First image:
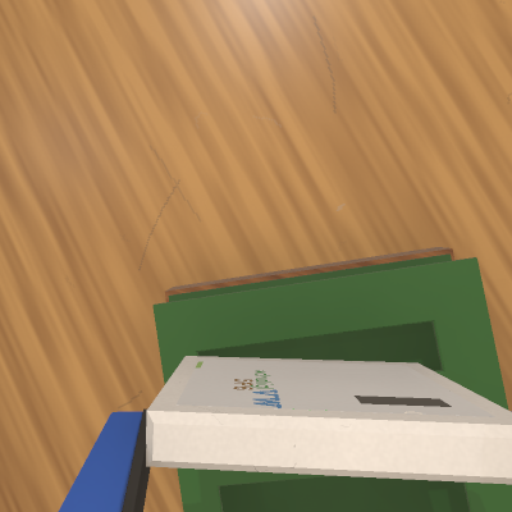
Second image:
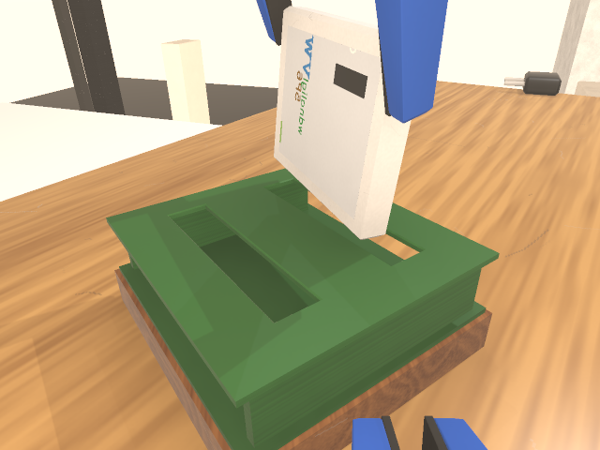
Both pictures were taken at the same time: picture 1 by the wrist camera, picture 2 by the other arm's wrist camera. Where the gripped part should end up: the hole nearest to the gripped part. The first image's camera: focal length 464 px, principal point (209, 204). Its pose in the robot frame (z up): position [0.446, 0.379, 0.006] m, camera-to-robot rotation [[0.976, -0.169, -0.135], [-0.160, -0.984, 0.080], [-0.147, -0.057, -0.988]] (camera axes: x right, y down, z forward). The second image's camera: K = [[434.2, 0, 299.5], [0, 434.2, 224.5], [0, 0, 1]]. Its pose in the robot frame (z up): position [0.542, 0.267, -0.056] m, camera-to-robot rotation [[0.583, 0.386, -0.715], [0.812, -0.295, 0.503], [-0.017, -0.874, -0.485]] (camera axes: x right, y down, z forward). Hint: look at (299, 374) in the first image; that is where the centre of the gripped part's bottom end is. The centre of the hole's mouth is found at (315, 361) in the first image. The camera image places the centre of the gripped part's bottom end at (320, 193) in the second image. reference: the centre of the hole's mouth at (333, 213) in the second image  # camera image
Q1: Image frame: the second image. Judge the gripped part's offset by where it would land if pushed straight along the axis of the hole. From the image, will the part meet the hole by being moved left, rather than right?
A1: No

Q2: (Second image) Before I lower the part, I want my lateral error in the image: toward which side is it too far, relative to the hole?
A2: The left.

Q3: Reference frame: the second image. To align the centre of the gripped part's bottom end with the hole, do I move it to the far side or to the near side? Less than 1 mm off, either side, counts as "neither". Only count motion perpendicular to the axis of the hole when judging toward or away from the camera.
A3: Near side

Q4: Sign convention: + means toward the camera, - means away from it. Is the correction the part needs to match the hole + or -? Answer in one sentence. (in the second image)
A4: The correction is +.

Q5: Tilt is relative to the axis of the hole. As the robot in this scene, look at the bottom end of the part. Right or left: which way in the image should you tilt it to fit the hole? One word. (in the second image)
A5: right

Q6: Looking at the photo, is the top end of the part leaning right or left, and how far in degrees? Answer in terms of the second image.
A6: Right, 6°

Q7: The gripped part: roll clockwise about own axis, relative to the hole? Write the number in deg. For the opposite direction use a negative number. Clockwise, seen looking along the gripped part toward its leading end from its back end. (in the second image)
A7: +10

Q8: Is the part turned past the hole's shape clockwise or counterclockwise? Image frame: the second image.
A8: clockwise

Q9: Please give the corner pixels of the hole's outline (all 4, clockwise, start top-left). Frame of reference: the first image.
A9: (197, 352), (433, 321), (443, 371), (204, 399)

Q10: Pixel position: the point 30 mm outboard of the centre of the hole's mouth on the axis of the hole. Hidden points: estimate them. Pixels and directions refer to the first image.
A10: (327, 403)

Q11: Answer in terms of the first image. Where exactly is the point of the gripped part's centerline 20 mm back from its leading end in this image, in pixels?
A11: (310, 395)

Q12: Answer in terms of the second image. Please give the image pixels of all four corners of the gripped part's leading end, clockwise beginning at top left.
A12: (278, 161), (291, 160), (377, 236), (360, 240)

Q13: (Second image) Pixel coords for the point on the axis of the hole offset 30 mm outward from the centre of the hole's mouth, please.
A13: (335, 118)

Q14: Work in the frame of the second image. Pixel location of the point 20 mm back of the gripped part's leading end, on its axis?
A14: (328, 131)

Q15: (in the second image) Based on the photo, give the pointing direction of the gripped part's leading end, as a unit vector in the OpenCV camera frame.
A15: [-0.09, 0.86, 0.51]

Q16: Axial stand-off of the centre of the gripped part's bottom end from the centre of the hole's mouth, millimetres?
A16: 5 mm

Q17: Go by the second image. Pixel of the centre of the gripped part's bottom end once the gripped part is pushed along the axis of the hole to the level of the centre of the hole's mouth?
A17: (320, 209)

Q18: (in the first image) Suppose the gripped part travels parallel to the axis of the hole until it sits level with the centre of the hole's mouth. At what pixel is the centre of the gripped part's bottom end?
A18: (298, 368)
